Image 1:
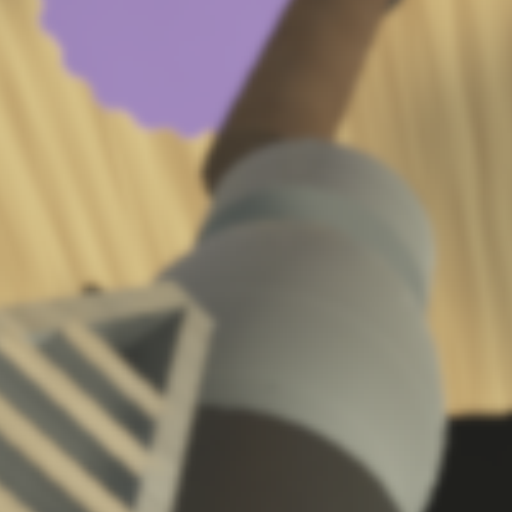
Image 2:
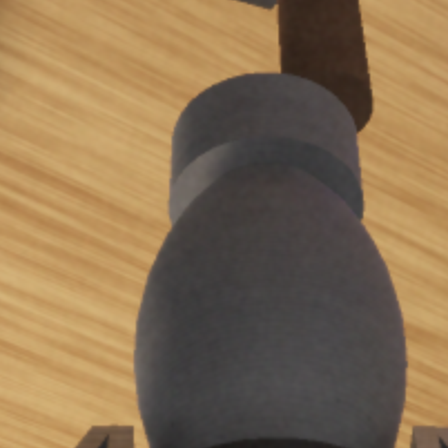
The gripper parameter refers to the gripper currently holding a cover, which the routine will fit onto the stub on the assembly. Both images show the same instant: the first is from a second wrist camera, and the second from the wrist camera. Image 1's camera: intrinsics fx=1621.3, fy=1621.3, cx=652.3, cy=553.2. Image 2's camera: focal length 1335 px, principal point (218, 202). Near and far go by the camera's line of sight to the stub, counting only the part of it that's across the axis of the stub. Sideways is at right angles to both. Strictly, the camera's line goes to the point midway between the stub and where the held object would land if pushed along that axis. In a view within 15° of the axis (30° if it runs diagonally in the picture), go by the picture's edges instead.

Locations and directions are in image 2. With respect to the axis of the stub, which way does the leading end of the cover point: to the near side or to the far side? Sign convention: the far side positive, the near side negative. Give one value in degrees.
-3

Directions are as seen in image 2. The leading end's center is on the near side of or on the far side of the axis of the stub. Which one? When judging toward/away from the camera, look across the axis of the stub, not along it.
Far side

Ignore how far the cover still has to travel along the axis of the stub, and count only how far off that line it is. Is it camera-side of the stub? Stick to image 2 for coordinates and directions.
No.
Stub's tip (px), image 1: (257, 180)
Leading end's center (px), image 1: (321, 246)
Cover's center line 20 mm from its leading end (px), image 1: (291, 353)
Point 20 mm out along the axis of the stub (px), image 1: (207, 286)
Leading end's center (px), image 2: (264, 143)
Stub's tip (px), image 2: (328, 107)
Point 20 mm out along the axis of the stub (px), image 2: (339, 225)
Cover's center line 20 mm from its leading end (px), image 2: (267, 275)
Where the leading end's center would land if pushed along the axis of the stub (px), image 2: (263, 122)
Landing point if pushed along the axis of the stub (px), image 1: (328, 227)

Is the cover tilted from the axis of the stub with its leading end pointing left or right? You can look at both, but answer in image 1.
Left

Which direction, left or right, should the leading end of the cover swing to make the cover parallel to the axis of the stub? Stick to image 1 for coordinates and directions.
Right
